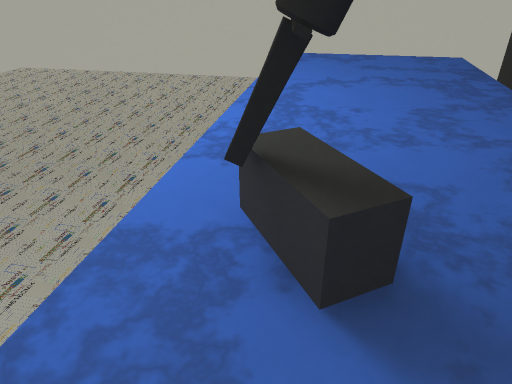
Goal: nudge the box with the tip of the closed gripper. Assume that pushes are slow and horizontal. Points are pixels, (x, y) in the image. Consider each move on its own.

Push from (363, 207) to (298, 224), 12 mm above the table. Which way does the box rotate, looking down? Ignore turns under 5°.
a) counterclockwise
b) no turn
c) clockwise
a

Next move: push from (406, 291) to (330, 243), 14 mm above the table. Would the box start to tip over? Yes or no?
No

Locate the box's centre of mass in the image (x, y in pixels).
(307, 202)
